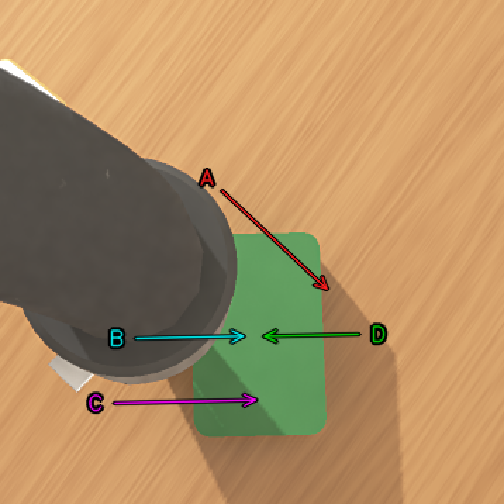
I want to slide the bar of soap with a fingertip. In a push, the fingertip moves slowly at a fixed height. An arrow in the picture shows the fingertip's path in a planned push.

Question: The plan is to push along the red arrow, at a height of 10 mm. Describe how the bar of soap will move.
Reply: It slides, and turns clockwise by about 30° (seen from above).
